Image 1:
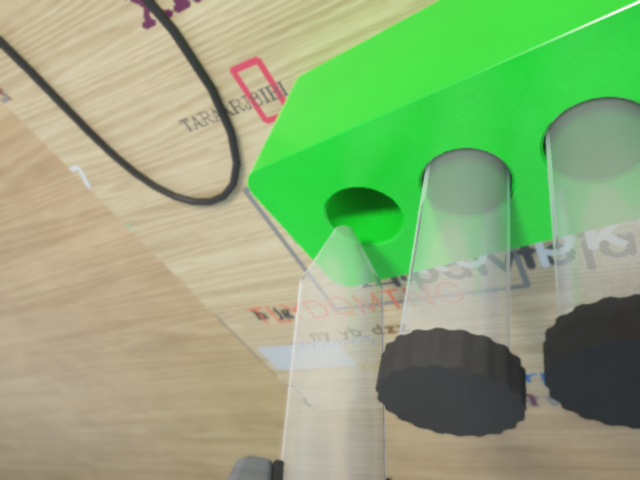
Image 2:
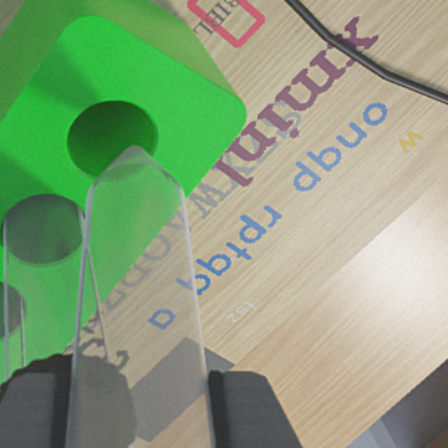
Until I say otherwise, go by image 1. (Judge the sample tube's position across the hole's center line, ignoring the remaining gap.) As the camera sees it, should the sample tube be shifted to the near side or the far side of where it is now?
the far side
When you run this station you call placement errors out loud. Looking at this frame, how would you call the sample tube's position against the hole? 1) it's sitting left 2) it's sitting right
1
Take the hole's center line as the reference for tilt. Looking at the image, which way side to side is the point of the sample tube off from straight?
Left
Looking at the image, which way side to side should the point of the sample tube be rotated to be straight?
Right
